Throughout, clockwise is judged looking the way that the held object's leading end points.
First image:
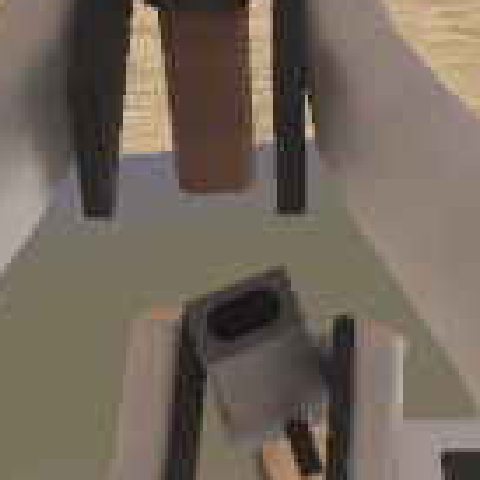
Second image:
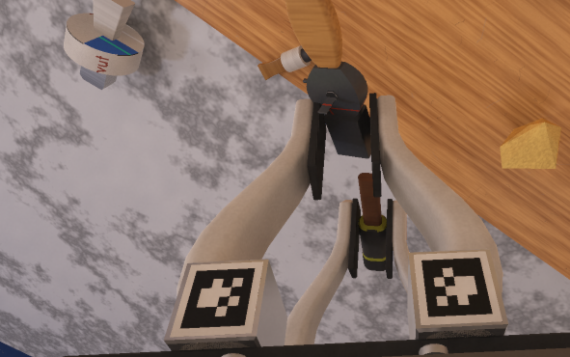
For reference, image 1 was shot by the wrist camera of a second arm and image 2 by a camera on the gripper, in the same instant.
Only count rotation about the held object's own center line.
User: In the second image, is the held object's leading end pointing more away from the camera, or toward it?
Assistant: Away
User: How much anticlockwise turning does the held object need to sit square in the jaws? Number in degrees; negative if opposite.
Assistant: 23
